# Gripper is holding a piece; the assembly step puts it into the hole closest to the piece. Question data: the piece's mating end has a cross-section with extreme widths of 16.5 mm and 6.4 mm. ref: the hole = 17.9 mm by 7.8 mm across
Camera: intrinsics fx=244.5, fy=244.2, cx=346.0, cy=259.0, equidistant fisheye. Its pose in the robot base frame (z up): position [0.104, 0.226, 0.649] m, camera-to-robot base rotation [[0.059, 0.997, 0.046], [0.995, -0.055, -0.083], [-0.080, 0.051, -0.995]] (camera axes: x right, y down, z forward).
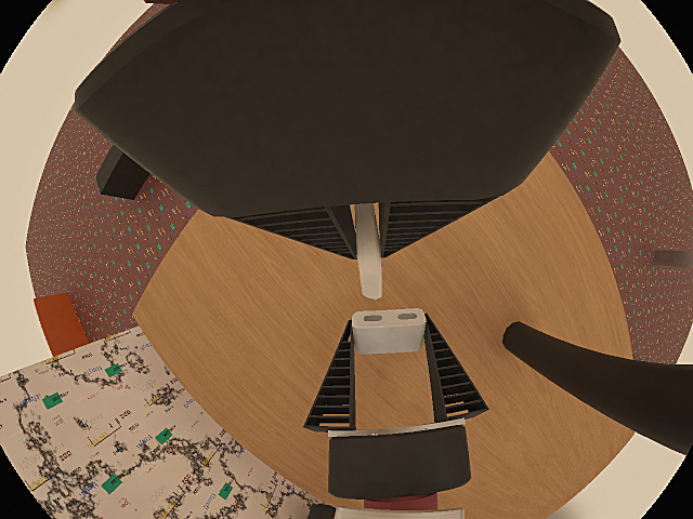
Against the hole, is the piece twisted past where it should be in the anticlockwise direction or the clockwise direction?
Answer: clockwise
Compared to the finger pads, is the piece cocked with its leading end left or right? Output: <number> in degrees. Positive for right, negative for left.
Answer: 0
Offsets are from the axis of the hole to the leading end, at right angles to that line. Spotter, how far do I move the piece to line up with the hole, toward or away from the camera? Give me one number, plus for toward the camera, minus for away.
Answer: -4.8 mm
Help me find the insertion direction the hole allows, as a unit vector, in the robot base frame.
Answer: [0.90, 0.02, -0.43]
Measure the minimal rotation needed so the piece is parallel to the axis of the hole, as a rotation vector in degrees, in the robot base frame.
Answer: [0, -18, -1]
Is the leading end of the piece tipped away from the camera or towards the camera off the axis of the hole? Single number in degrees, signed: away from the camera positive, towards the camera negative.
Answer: 18
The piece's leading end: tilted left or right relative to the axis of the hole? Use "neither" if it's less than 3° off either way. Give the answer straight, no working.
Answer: neither
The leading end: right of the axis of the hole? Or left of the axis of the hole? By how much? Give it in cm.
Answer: 0.05 cm right
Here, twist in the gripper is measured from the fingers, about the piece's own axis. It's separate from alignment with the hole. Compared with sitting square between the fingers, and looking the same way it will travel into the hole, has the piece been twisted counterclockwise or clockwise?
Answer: clockwise
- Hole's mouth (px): (372, 318)
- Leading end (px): (372, 296)
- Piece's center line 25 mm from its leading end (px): (370, 277)
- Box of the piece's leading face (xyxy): [366, 294, 378, 299]
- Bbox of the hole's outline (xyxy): [363, 315, 382, 321]
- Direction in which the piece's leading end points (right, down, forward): [0.13, 0.69, 0.71]
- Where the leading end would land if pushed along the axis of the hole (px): (373, 321)
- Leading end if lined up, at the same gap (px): (371, 293)
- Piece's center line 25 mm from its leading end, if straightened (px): (370, 270)
